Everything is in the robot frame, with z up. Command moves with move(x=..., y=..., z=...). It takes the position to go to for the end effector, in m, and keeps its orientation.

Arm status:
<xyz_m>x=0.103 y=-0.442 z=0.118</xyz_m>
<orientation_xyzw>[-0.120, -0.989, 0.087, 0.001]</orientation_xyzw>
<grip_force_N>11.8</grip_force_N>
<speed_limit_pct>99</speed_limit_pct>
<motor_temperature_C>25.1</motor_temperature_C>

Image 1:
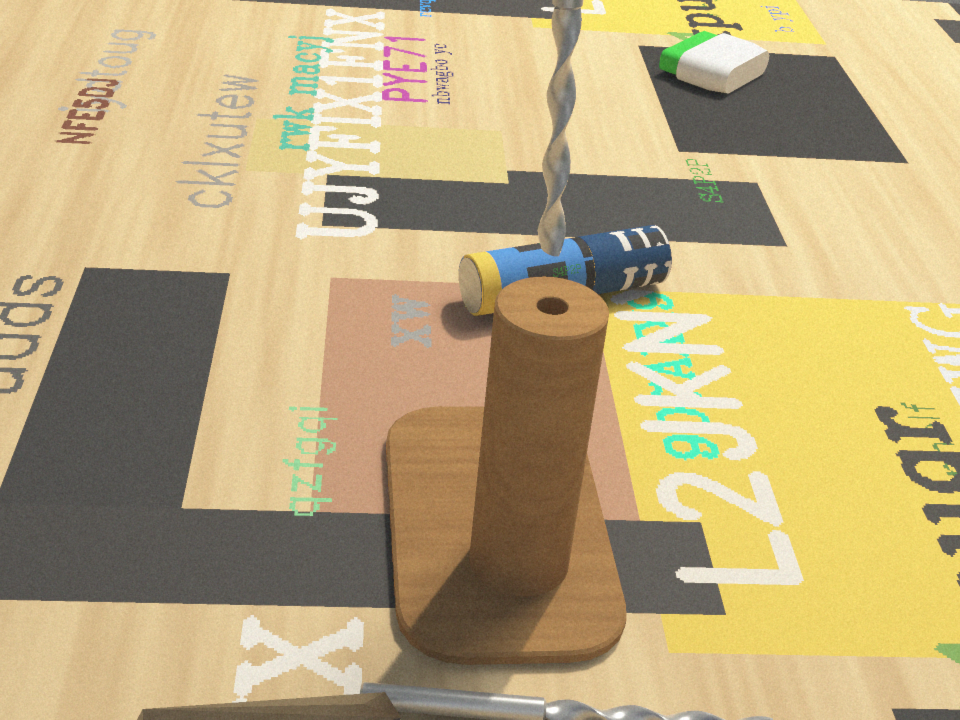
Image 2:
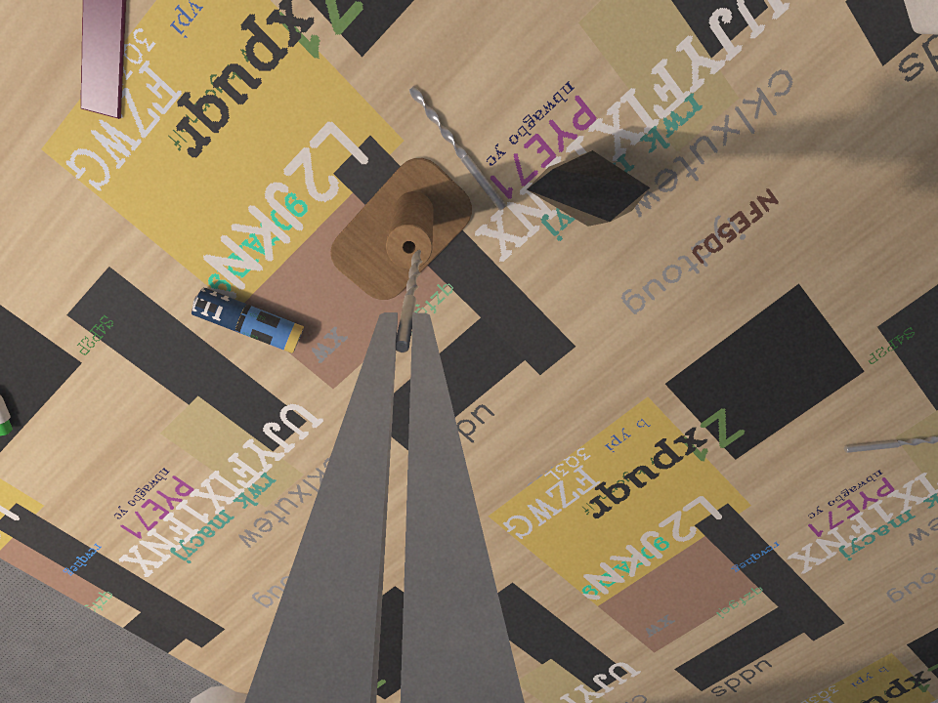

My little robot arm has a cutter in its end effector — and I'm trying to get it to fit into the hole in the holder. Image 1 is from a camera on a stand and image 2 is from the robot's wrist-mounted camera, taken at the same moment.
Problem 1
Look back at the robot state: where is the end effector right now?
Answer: x=0.103 y=-0.442 z=0.118
